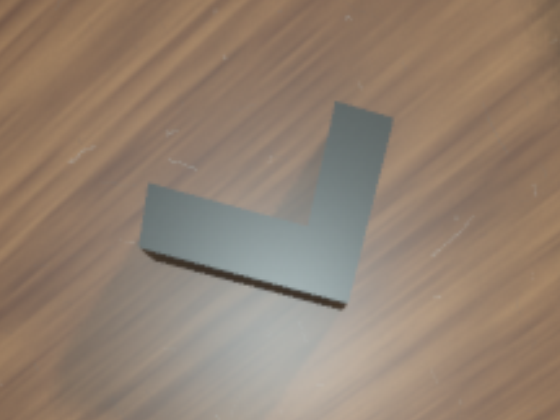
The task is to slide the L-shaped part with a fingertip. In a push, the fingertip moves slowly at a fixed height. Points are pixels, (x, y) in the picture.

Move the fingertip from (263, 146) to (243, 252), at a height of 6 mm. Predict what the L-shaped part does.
It slides, and turns counterclockwise by about 15° (seen from above).
